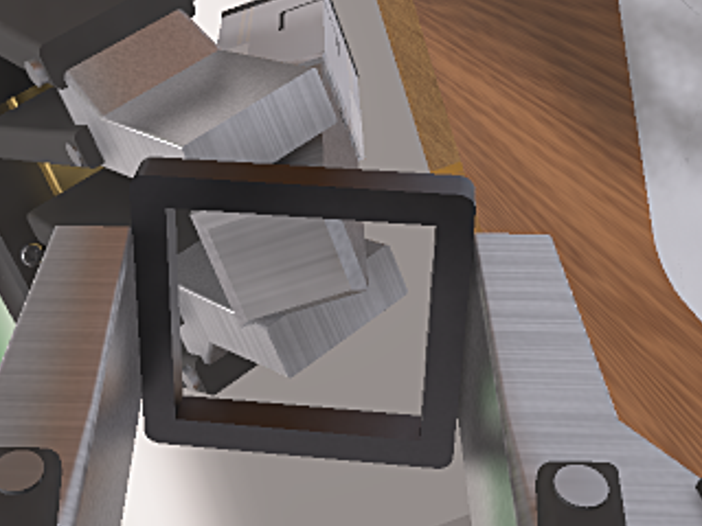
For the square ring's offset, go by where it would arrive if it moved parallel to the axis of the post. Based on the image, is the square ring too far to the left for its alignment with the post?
No
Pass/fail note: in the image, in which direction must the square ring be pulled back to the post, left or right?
Left
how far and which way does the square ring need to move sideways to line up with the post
3.0 mm left
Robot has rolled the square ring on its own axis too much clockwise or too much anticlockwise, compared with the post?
clockwise
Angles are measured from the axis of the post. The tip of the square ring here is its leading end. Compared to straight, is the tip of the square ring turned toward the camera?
Yes
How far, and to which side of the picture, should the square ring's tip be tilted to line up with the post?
6° to the left
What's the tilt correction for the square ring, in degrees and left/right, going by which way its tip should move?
6° left
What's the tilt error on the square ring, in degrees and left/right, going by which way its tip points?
6° right
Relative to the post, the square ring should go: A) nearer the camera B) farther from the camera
B
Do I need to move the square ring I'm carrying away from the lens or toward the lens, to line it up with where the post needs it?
I need to move it away from the lens.
